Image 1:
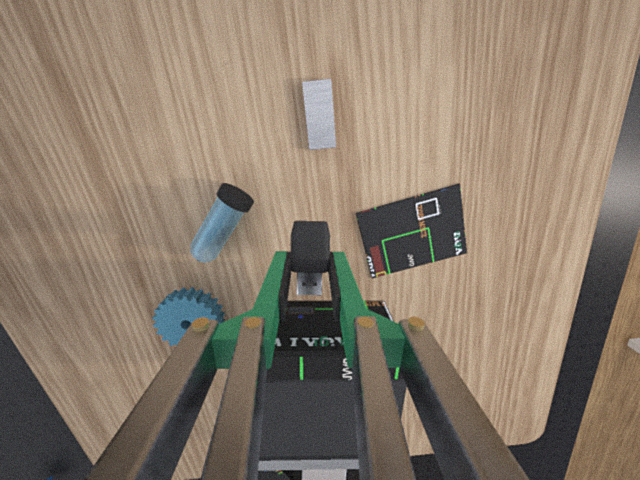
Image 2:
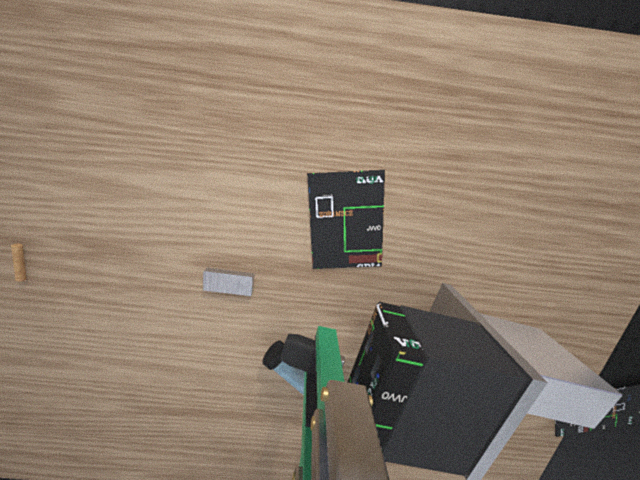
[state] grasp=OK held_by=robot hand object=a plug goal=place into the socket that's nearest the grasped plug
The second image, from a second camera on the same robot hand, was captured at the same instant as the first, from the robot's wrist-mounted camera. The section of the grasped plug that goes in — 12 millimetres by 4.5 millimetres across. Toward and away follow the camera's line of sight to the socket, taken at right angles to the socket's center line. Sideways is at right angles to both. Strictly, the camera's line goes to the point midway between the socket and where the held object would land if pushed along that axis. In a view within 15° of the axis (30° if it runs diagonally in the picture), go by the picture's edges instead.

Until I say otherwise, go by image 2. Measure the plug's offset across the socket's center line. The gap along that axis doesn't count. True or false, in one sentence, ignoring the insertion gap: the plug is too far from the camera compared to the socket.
False, it is not too far from the camera.
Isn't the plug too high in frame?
Yes
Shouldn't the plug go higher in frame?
No
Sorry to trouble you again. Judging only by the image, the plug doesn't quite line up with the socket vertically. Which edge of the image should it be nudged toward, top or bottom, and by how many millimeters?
Bottom, 3.2 mm
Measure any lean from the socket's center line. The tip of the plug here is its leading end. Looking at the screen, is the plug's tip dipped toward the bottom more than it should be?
Yes
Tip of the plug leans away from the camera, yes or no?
No
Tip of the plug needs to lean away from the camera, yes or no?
Yes
